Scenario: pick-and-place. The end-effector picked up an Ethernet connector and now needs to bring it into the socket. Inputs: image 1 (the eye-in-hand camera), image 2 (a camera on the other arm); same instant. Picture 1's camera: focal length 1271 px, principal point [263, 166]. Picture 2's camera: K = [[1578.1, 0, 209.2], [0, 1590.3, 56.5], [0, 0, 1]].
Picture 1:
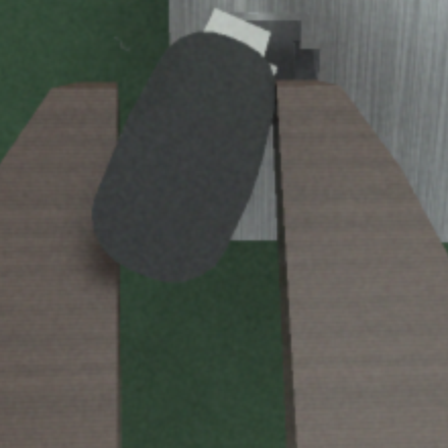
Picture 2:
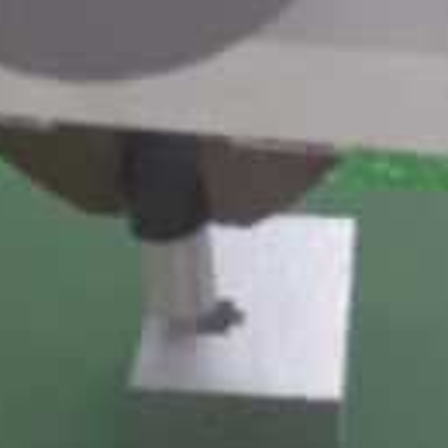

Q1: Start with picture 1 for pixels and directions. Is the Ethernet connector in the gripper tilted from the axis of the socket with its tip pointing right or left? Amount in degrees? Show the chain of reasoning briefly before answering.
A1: Tip at [222, 66]
30 mm back along its center line: [185, 163]
If it were straight, that would be at [219, 201]
The difference has a component of 33.0 px left
At about 11.2 px/mm, that's 33.0 / 11.2 = 2.9 mm
Its rear end leans asin(2.9 / 30) = 6° that way, so its tip points right
=> right, 6°

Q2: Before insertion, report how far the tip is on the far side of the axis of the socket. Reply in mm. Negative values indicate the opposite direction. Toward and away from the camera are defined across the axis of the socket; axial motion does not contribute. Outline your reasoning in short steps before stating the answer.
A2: Picture 1: tip at [222, 66], socket at [268, 70]
Picture 2: tip at [183, 307], socket at [212, 316]
Let g be the gap along the axis, d the offset away from picture 1's camera, and s the offset to the right in picture 1
s ≈ -5.1 mm
In picture 1 it looks -0.7 mm out along the axis: 0.41 g + 0.91 d + 0.04 s = -0.7
In picture 2 it looks 1.6 mm out along the axis: 0.86 g - 0.52 d - 0.05 s = 1.6
Solving: g = 1.0 mm, d = -1.0 mm
=> -1.0

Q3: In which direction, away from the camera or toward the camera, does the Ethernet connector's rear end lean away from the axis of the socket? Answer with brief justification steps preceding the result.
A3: If it were straight, the Ethernet connector would be seen about 24° from end-on
It's seen about 18° from end-on
Its rear end leans 24 - 18 = 6° toward the camera, so its tip points away from the camera
=> toward

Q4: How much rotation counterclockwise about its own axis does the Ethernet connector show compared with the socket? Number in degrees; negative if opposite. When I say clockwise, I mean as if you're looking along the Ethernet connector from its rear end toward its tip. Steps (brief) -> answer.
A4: Across its tip, its midline runs from [186, 50] to [259, 82]
Matched to the socket, that would run from [183, 64] to [262, 68]
So it's rolled about 22° clockwise
=> -22

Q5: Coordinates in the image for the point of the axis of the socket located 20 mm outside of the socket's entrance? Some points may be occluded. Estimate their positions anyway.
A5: [273, 153]

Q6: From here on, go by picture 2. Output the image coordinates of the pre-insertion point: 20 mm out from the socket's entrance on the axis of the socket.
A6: [210, 212]

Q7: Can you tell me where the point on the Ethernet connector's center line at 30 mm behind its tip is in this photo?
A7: [164, 142]

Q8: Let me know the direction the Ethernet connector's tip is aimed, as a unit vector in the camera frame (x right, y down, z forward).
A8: [0.10, 0.96, 0.25]

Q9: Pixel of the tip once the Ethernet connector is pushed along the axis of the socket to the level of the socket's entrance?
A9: [183, 312]

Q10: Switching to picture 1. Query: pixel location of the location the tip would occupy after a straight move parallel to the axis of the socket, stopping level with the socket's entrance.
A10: [222, 62]

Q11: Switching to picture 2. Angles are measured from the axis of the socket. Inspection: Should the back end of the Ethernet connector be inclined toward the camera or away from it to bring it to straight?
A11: The back end should be inclined 8° toward the camera.

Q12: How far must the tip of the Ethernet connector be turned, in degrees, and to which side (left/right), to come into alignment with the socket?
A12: 5 degrees, left

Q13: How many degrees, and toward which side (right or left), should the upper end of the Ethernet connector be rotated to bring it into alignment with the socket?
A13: 5° to the right
